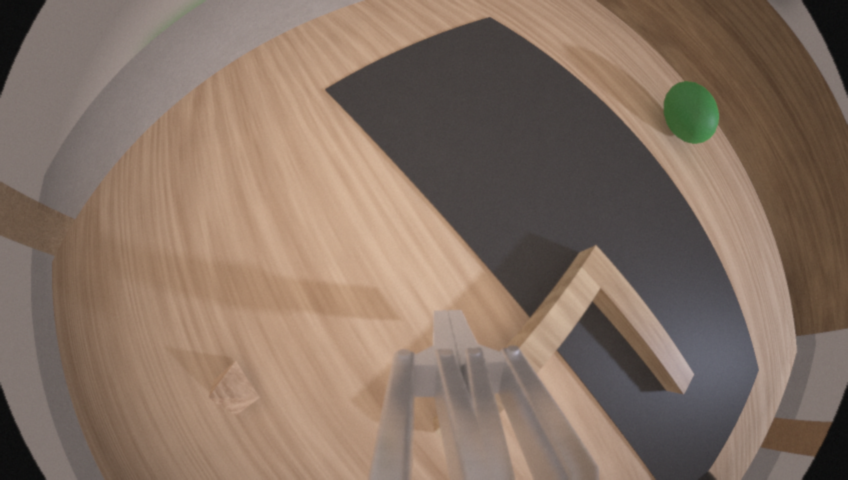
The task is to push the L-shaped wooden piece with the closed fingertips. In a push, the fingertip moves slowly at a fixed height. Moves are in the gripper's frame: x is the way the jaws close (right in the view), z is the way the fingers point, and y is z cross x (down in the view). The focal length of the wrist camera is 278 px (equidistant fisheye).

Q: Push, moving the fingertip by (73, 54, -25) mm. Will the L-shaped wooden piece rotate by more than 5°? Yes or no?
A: Yes

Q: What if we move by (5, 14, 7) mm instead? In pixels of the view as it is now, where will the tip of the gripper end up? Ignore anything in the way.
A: (453, 340)

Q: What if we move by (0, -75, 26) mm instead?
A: (445, 176)
